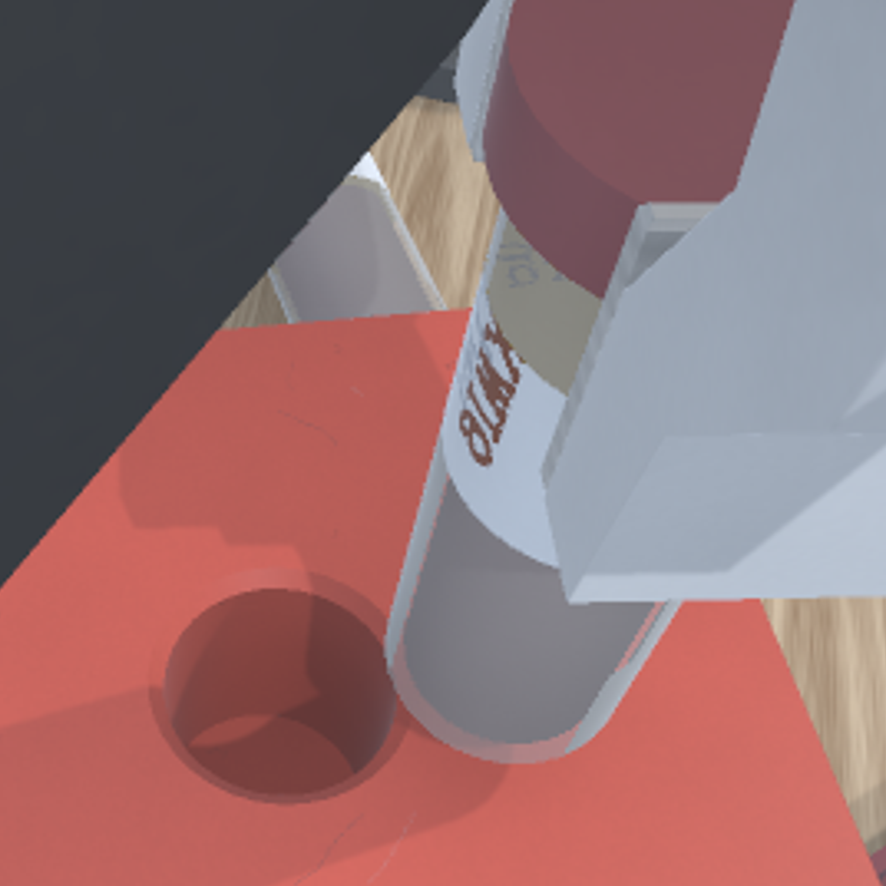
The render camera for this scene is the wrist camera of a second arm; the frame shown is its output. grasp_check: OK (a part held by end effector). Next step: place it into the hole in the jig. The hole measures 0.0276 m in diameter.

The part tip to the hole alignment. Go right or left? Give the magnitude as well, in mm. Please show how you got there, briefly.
Tip at (501, 657), hole at (281, 679)
Gap along the axis ≈ 8.9 mm
Pushed straight in, it lands at (486, 695)
Its miss has a component of 201.6 px right
Scale that way ≈ 8.65 px/mm
Offset = 201.6 / 8.65 = 23.3 mm
Final answer: left, 23.3 mm
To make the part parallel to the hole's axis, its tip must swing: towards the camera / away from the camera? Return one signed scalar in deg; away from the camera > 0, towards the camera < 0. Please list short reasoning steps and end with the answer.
Tip at (501, 657)
50 mm back along its center line: (623, 376)
If it were straight, that would be at (624, 358)
The difference has a component of 18.0 px towards the camera
At about 8.98 px/mm, that's 18.0 / 8.98 = 2.0 mm
Its upper end leans asin(2.0 / 50) = 2° that way, so its tip points away from the camera
Final answer: -2
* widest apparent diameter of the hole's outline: 235 px
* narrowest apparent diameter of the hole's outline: 206 px
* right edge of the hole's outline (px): (395, 712)
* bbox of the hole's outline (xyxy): [163, 580, 398, 788]
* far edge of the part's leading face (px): (521, 571)
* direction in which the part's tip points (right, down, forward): [-0.02, 0.53, 0.85]
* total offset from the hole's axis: 24.0 mm
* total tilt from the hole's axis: 2°
